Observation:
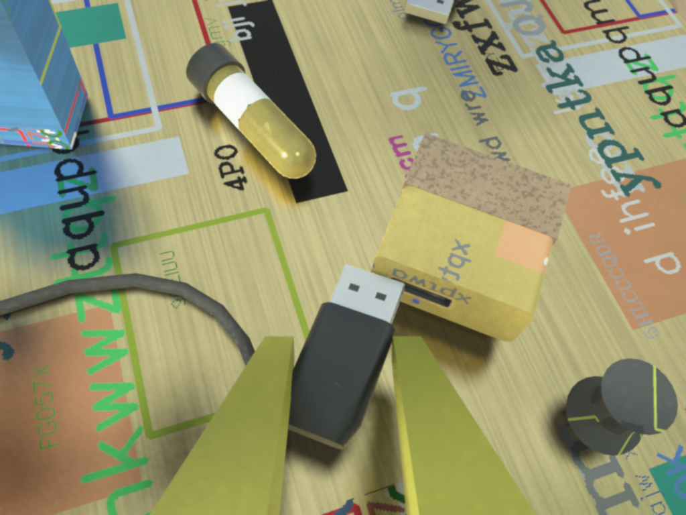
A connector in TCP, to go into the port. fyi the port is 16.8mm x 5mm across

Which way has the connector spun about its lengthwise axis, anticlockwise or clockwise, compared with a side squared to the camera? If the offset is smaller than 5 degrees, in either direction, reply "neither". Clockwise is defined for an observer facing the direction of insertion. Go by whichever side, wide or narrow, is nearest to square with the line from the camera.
Anticlockwise
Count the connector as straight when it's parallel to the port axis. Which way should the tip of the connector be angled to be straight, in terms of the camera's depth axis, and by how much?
Away from the camera, 3°
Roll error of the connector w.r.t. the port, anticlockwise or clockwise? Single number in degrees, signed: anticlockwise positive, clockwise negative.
6
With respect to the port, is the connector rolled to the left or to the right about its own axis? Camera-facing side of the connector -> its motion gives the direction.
Left
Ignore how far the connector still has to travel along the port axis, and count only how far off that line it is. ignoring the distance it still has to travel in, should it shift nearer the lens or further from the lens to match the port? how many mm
further from the lens, 2.5 mm
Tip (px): [374, 276]
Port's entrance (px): [419, 292]
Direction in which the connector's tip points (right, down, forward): [0.36, -0.83, 0.42]
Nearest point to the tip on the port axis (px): [417, 298]
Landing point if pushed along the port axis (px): [377, 271]
